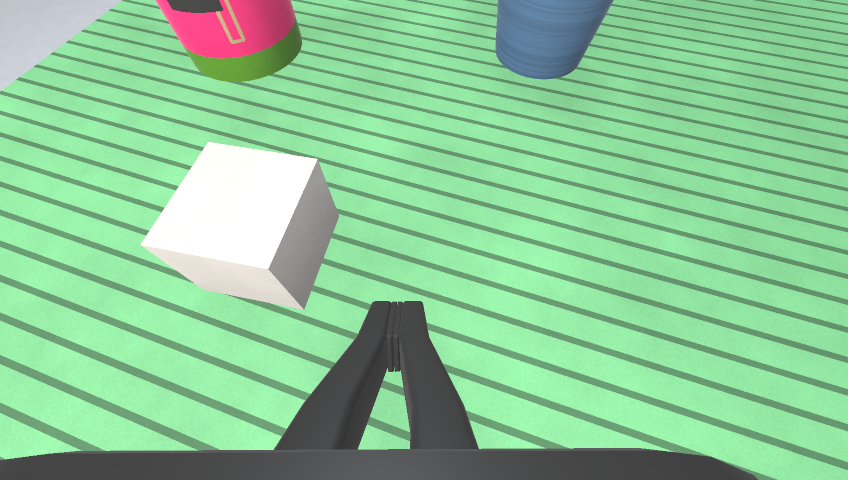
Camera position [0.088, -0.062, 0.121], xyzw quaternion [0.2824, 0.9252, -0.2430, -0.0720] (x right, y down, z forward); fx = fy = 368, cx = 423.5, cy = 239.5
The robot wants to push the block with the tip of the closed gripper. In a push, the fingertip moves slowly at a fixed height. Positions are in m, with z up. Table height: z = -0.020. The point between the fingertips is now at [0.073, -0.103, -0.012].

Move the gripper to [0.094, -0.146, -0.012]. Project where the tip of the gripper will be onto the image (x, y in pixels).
[297, 258]

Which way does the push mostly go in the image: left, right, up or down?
left

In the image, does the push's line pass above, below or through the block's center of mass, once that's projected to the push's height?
Through it

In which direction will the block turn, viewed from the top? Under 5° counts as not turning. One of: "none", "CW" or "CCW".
none
